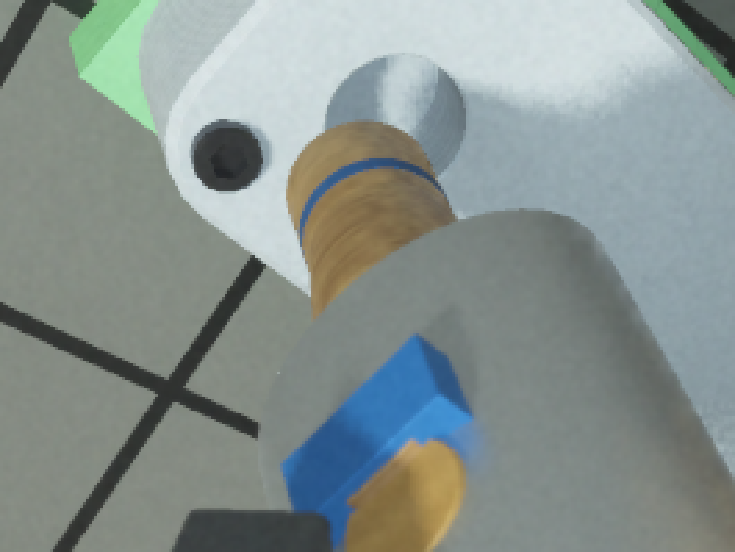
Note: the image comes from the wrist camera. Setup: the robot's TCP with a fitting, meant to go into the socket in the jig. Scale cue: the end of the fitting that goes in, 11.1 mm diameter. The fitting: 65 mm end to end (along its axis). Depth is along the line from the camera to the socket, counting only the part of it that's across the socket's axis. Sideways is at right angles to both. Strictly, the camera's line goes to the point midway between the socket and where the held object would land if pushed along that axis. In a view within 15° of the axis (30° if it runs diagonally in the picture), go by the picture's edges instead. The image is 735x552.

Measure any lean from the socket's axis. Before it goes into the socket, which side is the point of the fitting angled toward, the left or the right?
It's angled toward the right.
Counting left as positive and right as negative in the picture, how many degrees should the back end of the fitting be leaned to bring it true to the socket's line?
-2.5°
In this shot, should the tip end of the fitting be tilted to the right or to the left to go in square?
It should be tilted to the left.
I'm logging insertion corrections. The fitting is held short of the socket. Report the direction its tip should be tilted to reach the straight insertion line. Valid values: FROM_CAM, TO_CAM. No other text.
FROM_CAM
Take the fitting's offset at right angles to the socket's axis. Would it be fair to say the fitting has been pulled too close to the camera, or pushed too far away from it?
pulled
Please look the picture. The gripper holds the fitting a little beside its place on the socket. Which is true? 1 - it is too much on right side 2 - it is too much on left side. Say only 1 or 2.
2
